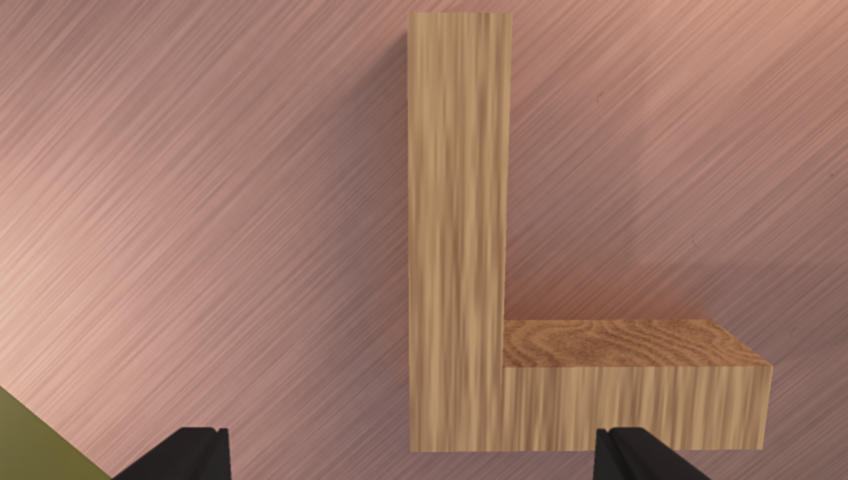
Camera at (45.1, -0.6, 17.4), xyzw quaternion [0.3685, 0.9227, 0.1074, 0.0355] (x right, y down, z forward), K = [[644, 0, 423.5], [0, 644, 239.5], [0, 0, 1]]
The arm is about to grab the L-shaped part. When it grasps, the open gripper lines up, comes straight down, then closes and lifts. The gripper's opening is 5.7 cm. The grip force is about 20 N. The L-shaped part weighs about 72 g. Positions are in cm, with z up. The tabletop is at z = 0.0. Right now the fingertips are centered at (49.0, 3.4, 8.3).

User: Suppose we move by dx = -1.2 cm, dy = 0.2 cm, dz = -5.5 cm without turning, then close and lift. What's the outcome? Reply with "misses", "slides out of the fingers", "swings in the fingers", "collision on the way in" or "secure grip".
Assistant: secure grip
